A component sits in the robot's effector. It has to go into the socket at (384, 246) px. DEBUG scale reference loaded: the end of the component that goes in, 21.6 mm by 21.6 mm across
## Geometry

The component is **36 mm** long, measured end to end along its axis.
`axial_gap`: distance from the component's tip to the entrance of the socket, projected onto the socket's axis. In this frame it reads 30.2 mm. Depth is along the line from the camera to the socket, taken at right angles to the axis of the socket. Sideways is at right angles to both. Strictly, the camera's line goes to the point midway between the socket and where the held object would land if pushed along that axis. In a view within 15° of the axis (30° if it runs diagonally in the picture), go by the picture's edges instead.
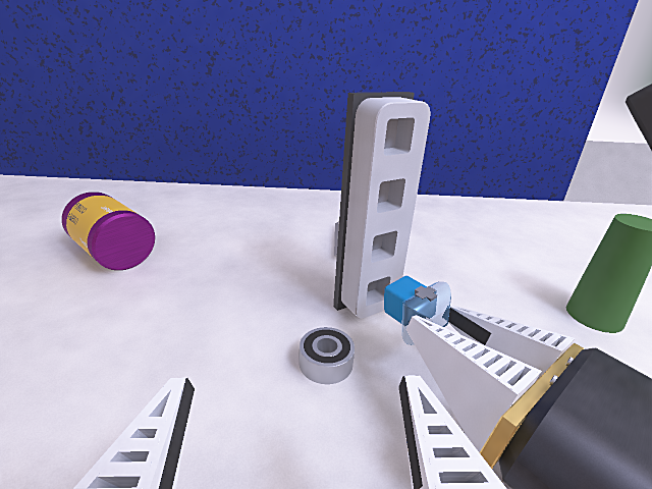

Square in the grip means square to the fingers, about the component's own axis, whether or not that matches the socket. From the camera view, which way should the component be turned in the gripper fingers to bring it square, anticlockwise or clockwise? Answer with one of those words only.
clockwise

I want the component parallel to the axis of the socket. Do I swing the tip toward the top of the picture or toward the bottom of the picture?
Up

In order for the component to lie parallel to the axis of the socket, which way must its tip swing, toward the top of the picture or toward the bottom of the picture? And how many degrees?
Up, 5°

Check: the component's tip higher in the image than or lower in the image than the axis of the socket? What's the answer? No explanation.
Lower
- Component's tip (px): [395, 293]
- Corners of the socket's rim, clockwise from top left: [373, 236], [398, 230], [394, 256], [370, 263]
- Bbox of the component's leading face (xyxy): [384, 274, 406, 312]
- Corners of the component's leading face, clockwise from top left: [384, 287], [406, 274], [405, 299], [384, 312]
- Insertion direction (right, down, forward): [-0.51, -0.43, 0.74]
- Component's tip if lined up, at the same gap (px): [413, 266]
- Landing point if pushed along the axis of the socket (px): [368, 271]
